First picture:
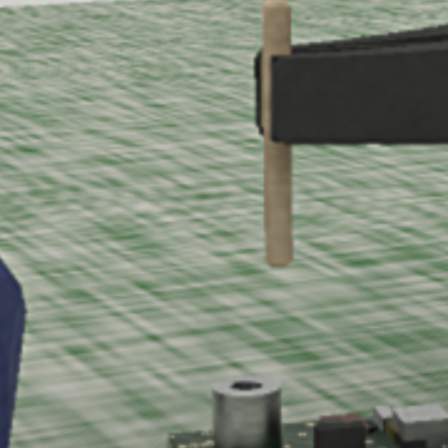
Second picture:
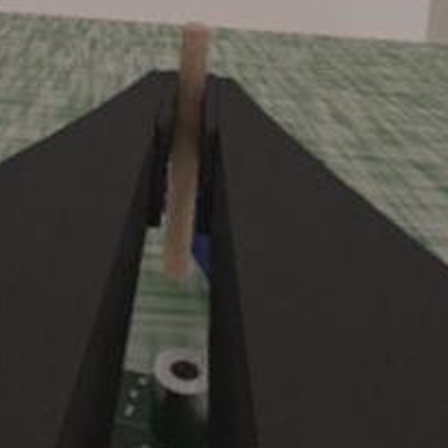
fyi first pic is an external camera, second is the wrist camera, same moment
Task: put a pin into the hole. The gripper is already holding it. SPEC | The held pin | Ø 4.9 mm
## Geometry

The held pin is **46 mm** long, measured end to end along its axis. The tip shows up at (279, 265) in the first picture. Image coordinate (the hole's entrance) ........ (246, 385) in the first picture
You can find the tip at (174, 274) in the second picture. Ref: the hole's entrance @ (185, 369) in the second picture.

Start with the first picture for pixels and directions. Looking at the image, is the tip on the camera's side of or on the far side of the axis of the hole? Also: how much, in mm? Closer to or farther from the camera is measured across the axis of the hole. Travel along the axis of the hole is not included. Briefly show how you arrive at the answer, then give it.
The first picture: tip at (279, 265), hole at (246, 385)
The second picture: tip at (174, 274), hole at (185, 369)
Let g be the gap along the axis, d the offset away from the first picture's camera, and s the offset to the right in the first picture
s ≈ 5.9 mm
In the first picture it looks 20.1 mm out along the axis: 0.96 g + 0.28 d = 20.1
In the second picture it looks -3.5 mm across the axis (right is positive): 0.97 d - 0.26 s = -3.5
Solving: g = 21.5 mm, d = -2.0 mm
Final answer: Camera's side, 2.0 mm

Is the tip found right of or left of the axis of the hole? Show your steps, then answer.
Tip at (279, 265), hole at (246, 385)
Gap along the axis ≈ 21.6 mm
Pushed straight in, it lands at (280, 387)
Its miss has a component of 33.9 px right
Scale that way ≈ 5.79 px/mm
Offset = 33.9 / 5.79 = 5.9 mm
Final answer: Right
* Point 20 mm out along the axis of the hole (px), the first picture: (245, 272)
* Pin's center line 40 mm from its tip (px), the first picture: (276, 34)
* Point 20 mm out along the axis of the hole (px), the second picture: (194, 270)
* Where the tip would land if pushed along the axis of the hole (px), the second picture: (164, 386)

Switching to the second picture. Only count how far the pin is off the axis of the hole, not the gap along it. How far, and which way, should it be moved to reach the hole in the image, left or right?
3.6 mm right

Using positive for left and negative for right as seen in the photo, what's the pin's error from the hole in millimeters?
+3.6 mm
